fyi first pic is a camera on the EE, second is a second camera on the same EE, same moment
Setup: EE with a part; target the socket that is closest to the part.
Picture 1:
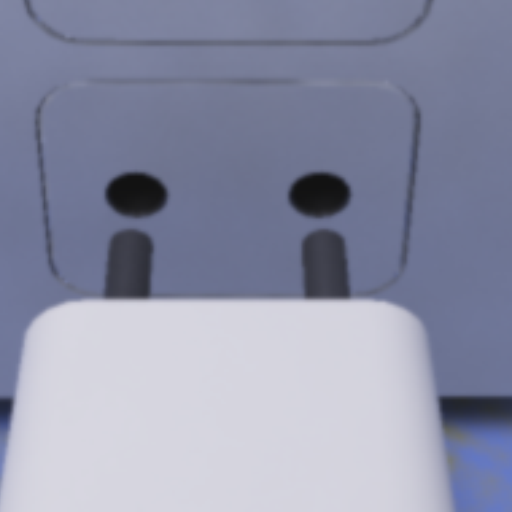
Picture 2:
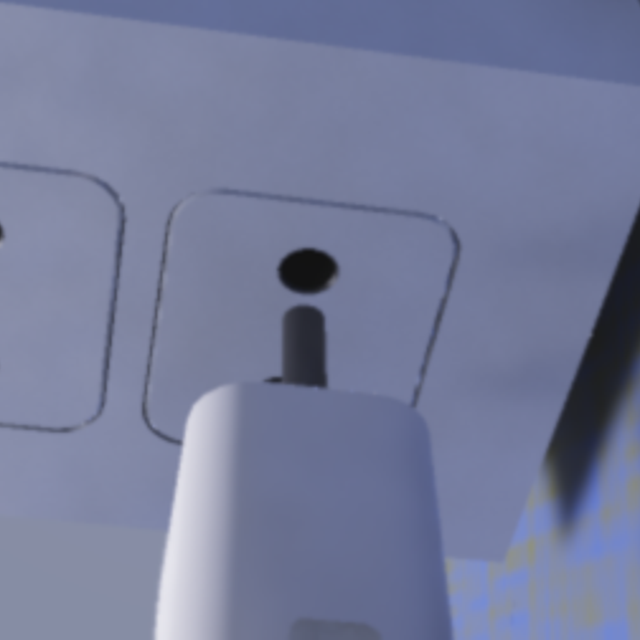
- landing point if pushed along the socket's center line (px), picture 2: (289, 336)
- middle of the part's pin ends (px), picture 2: (289, 382)
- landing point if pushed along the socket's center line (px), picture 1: (227, 191)
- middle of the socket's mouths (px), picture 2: (294, 336)
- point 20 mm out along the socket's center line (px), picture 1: (227, 355)
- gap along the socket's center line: 6.8 mm
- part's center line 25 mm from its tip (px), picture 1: (226, 468)
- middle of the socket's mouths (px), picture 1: (228, 195)
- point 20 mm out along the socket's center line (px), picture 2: (295, 486)
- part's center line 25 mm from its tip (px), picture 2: (288, 596)

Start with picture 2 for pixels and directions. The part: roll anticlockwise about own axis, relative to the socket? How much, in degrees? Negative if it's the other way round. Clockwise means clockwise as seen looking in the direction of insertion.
0
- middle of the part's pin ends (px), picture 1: (227, 241)
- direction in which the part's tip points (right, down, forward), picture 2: [0.00, -0.52, 0.86]

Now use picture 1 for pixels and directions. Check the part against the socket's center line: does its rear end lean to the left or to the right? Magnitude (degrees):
0°
